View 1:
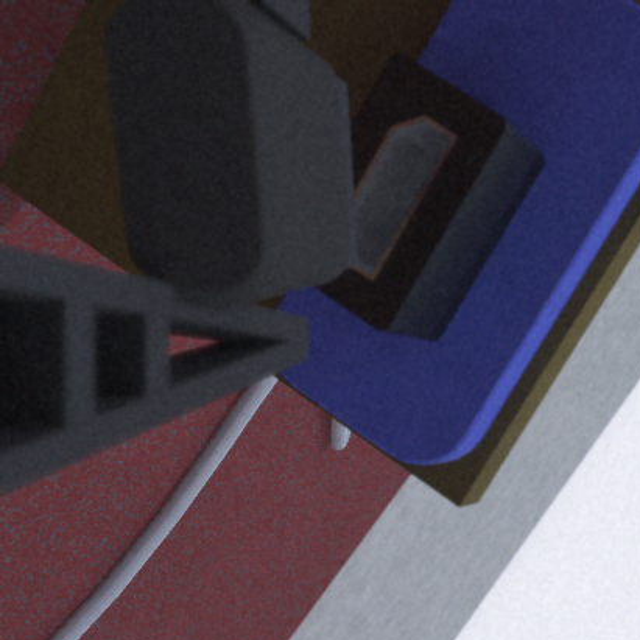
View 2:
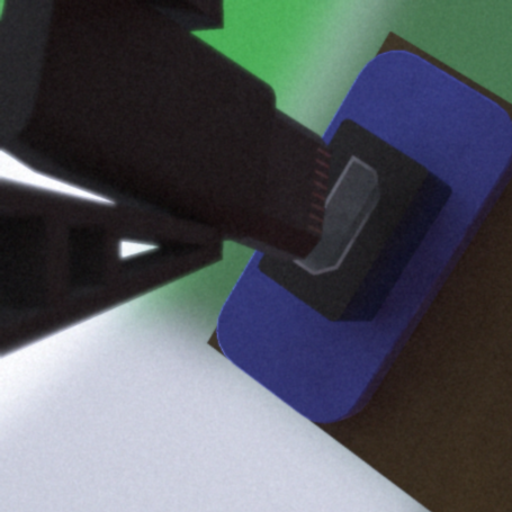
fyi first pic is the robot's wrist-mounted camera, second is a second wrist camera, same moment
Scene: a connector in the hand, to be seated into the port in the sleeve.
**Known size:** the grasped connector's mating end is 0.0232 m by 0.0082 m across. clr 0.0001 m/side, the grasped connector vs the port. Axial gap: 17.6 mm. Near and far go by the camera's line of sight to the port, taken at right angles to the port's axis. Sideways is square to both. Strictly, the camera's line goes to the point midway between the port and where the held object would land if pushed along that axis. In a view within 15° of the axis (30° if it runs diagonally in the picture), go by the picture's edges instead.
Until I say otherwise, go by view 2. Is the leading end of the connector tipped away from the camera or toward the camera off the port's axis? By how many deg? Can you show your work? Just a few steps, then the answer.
If it were straight, the connector would be seen about 27° from end-on
It's seen about 46° from end-on
Its back end leans 46 - 27 = 19° away from the camera, so its leading end points toward the camera
=> toward, 19°

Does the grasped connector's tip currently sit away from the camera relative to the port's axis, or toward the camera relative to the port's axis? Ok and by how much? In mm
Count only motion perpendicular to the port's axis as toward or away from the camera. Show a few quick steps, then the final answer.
View 2: leading end at (309, 197), port at (340, 220)
View 1: leading end at (321, 177), port at (389, 192)
Let g be the gap along the axis, d the offset away from view 2's camera, and s the offset downward in view 2
s ≈ -2.1 mm
In view 2 it looks 6.4 mm out along the axis: 0.41 g + 0.91 d + 0.02 s = 6.4
In view 1 it looks 8.6 mm out along the axis: 0.46 g - 0.88 d + 0.11 s = 8.6
Solving: g = 17.6 mm, d = -0.8 mm
=> toward, 0.8 mm

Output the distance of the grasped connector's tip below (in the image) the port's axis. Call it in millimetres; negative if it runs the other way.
-2.1

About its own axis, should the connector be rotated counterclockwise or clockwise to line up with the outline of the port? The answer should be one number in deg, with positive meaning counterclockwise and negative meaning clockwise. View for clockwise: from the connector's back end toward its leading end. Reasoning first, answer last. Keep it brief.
Across its leading end, its midline runs from (302, 260) to (317, 136)
Matched to the port, that would run from (277, 252) to (343, 141)
So it's rolled about 33° counterclockwise
=> -33

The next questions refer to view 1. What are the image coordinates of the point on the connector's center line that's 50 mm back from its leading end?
(195, 149)

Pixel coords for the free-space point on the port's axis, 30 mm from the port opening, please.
(281, 137)

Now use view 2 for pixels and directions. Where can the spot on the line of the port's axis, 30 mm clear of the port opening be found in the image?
(268, 195)

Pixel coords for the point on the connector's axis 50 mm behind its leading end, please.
(38, 58)

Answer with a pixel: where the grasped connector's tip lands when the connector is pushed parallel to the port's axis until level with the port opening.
(347, 212)

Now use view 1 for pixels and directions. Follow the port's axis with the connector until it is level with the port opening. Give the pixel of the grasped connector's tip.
(379, 204)
